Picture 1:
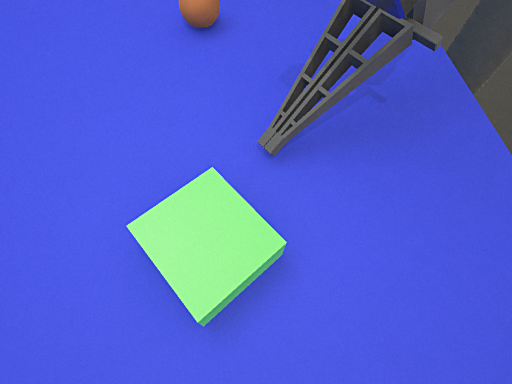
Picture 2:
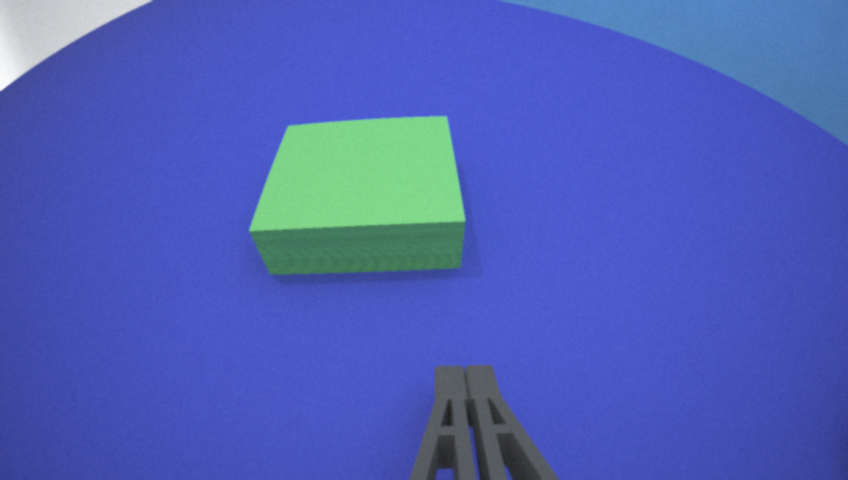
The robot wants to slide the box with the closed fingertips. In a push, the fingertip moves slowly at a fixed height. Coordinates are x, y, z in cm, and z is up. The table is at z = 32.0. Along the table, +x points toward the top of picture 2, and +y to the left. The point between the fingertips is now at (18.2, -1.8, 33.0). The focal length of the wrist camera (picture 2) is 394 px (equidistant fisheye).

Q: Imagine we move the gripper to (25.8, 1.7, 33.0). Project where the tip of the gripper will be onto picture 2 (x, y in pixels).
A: (366, 198)

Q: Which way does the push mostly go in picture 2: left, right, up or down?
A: up

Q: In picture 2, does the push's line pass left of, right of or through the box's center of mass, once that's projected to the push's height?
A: Through it

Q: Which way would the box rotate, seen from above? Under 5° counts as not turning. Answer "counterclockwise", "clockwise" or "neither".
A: neither
